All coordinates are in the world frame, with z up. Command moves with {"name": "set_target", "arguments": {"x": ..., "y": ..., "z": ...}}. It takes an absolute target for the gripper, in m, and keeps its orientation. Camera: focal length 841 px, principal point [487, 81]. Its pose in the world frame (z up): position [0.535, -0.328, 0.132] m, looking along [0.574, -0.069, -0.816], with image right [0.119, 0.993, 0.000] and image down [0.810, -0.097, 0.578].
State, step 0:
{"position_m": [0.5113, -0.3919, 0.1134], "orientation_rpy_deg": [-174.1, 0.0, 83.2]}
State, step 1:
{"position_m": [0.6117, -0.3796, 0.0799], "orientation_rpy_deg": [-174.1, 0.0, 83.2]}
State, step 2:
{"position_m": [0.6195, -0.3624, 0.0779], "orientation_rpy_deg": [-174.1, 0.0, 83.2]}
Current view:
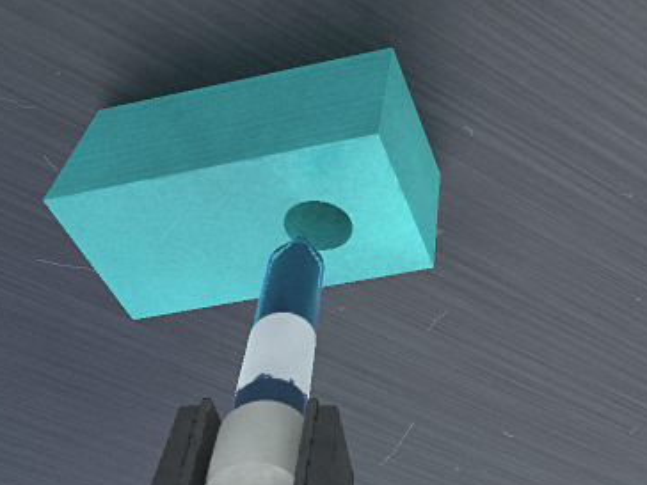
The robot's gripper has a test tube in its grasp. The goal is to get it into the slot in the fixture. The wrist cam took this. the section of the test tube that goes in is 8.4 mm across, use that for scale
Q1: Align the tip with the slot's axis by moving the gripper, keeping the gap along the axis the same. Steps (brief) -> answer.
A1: Now at [0.6195, -0.3624, 0.0779]
Move by [0.0045, 0.0005, 0.0000]
x: 0.6195 + 0.0045 = 0.6240
y: -0.3624 + 0.0005 = -0.3619
z: 0.0779 + 0.0000 = 0.0779
=> {"name": "set_target", "arguments": {"x": 0.6240, "y": -0.3619, "z": 0.0779}}

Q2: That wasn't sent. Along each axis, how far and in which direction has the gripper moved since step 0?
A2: [0.1082, 0.0295, -0.0355]
